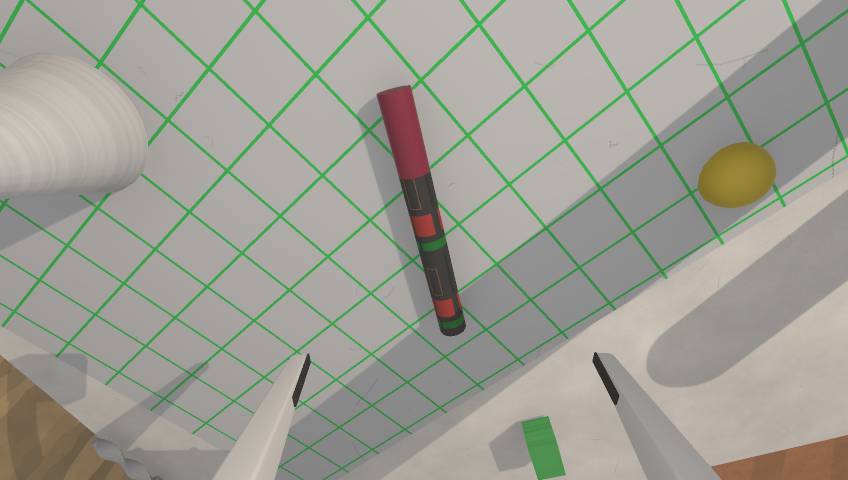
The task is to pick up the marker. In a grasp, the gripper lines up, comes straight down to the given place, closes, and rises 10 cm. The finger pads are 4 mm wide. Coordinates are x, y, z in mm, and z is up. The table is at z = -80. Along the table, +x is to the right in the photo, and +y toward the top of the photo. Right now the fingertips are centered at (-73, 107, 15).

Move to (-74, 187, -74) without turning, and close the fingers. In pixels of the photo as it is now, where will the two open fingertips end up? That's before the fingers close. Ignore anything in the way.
(332, 82) and (550, 81)

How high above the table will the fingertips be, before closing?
6 mm

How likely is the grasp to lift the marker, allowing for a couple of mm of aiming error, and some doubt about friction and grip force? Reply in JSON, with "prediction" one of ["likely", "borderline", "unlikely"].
{"prediction": "borderline"}
